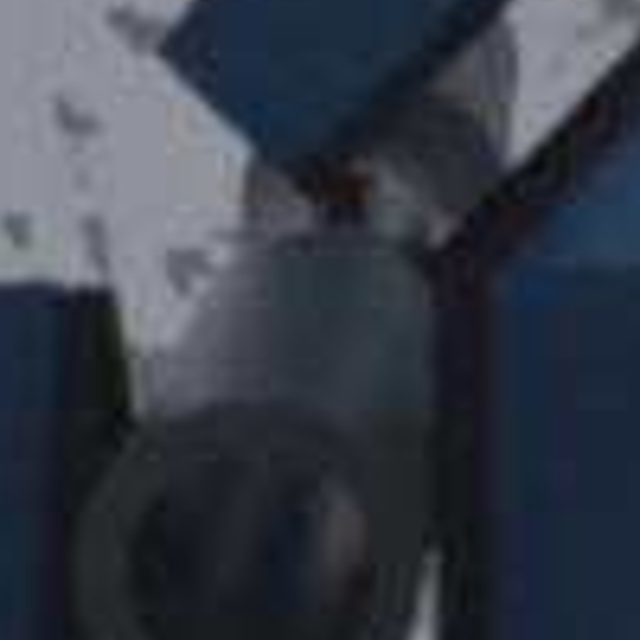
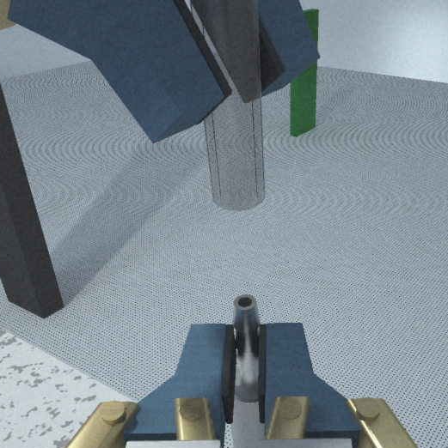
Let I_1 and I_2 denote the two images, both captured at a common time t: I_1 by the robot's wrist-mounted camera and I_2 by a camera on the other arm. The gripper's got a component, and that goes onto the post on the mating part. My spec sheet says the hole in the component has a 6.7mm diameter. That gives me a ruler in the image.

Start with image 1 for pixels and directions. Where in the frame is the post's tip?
(349, 279)
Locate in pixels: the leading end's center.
(319, 359)
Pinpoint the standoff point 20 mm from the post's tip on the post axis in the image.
(326, 352)
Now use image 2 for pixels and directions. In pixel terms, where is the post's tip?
(244, 302)
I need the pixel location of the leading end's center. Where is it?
(239, 197)
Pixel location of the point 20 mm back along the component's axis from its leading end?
(230, 87)
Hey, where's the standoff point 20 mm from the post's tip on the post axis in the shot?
(238, 226)
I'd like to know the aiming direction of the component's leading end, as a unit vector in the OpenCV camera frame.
[0.01, 0.71, 0.70]
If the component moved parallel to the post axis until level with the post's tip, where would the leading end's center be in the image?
(247, 304)
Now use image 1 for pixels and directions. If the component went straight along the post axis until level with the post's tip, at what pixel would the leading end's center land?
(352, 260)
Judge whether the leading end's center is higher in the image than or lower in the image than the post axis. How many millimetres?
0.9 mm higher
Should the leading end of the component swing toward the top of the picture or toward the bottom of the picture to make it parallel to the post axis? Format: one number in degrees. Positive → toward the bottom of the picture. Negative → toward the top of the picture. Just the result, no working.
0
